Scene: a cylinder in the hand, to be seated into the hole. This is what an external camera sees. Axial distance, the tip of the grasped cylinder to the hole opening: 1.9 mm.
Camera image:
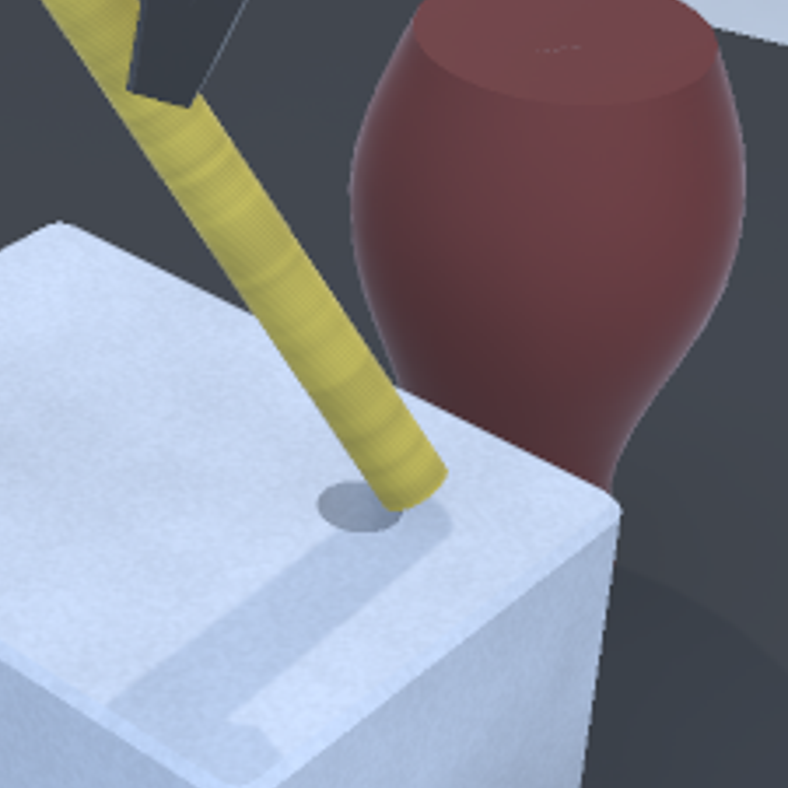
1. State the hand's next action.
Swing the cylinder's upper end 34° right and 3° closer to the camera, pivoting on its tip. Move the cylinder 5 mm left and 1 mm closer to the camera. Then push it straight in.
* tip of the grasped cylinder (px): (414, 486)
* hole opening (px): (359, 506)
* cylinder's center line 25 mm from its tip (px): (269, 268)
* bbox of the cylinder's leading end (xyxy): [382, 461, 447, 511]
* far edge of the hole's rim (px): (362, 481)
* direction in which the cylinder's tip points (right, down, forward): [0.55, 0.77, 0.33]
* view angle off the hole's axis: 53°
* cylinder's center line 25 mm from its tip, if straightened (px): (437, 246)
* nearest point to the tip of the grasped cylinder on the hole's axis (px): (361, 489)
